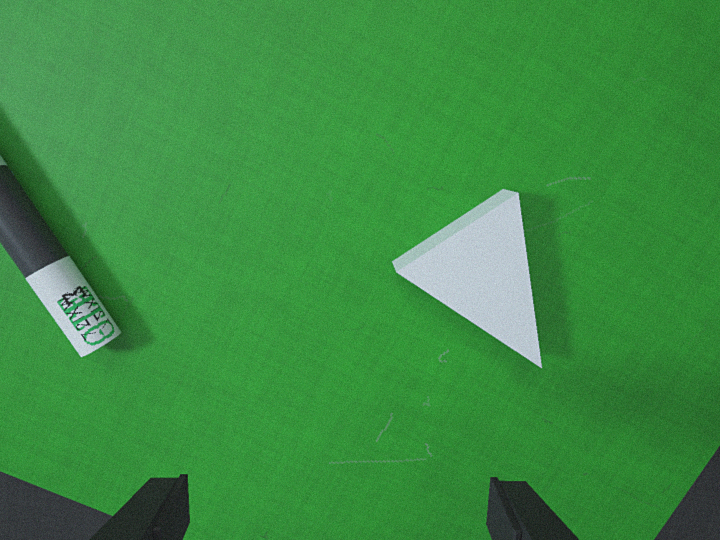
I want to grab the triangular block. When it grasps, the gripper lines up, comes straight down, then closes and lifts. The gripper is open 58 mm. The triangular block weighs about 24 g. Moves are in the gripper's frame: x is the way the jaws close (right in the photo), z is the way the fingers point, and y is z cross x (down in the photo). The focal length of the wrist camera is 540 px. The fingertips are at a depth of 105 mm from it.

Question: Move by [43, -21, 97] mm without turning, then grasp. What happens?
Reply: It's held firmly, and lifts cleanly.
